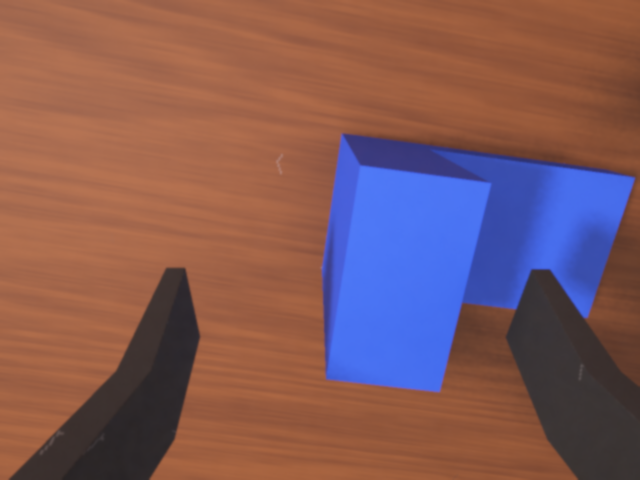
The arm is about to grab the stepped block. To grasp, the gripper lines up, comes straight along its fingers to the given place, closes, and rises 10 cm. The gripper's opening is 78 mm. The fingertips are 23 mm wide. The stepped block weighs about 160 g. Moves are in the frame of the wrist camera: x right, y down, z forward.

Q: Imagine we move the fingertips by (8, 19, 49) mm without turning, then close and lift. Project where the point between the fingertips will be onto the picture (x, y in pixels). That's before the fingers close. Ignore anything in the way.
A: (369, 340)

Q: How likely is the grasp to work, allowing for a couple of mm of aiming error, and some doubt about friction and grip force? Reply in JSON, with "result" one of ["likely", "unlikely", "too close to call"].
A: {"result": "unlikely"}

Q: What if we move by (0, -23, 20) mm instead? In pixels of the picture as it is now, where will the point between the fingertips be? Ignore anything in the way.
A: (350, 213)

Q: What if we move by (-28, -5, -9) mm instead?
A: (232, 290)

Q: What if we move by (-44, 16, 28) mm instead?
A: (202, 344)

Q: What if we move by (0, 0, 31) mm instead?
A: (348, 291)
